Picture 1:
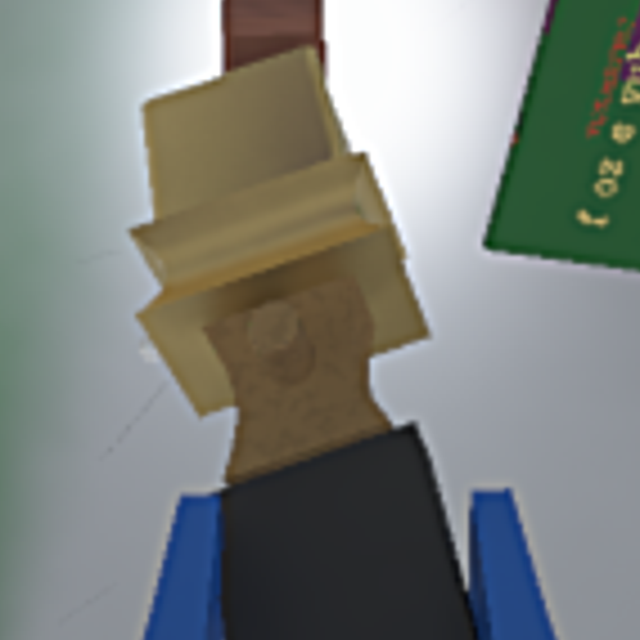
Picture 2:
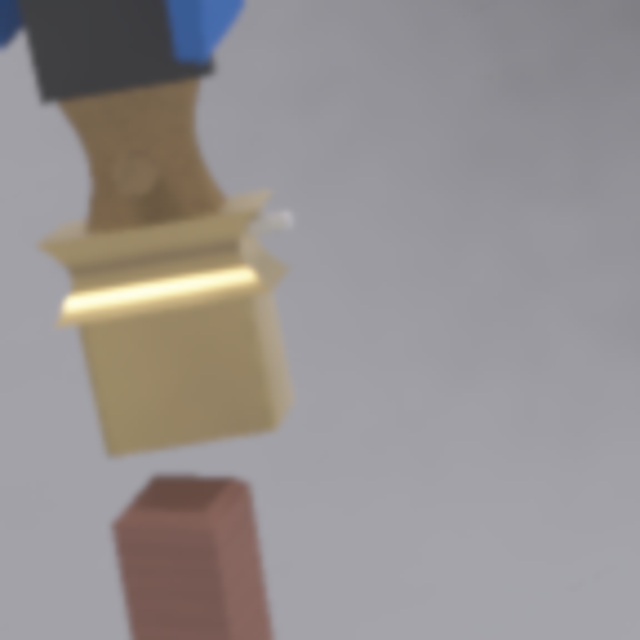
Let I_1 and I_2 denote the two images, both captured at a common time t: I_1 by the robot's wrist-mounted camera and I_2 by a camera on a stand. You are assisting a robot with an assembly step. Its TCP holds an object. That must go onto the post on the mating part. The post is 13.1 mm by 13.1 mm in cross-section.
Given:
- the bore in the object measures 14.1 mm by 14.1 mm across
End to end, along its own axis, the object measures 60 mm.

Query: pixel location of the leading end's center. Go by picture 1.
(250, 126)

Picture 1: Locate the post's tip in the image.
(275, 69)

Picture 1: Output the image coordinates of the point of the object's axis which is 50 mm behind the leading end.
(342, 585)

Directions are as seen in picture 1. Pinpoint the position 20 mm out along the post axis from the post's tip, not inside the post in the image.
(278, 182)

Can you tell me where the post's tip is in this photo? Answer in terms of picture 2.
(179, 492)

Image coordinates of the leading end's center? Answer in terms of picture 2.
(202, 429)

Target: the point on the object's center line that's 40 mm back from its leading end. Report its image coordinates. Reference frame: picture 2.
(130, 93)

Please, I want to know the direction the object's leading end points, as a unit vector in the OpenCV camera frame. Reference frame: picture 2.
[0.16, 0.93, 0.33]

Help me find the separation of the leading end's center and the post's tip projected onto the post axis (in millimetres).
7 mm

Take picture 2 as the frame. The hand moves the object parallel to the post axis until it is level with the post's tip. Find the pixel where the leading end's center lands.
(211, 485)

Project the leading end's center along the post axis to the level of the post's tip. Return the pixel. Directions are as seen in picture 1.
(250, 88)

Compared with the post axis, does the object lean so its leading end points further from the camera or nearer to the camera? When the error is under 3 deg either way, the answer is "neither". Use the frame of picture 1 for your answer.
Nearer

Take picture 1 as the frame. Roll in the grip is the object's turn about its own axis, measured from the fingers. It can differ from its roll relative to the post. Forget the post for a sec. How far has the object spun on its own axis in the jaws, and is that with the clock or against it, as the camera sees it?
13 degrees against the clock

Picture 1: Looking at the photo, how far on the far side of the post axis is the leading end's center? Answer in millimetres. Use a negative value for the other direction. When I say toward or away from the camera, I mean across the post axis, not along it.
3

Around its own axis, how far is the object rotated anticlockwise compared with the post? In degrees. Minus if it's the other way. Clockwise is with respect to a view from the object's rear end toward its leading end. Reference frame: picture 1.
15
